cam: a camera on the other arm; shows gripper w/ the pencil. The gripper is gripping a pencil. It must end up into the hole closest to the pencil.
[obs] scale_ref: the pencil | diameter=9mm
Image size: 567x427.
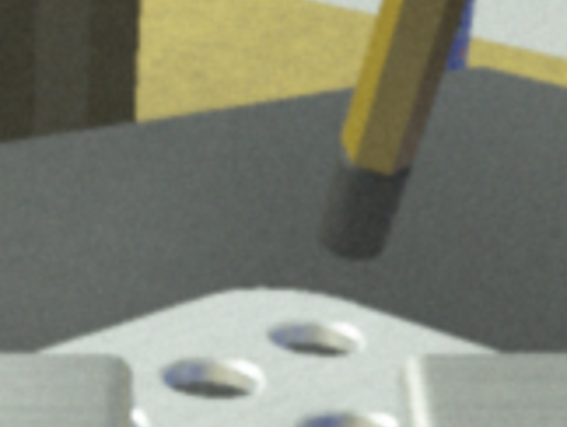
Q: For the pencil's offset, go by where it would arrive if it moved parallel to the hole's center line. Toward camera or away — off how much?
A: 3 mm toward the camera.

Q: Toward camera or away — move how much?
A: 3 mm away from the camera.

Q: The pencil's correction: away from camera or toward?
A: Away from the camera.

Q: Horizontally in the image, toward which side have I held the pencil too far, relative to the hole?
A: The right.

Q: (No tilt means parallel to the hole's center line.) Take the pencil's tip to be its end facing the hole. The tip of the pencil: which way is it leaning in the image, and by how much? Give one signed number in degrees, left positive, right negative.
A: 9°

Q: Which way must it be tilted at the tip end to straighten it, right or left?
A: right

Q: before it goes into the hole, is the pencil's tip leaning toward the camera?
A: no
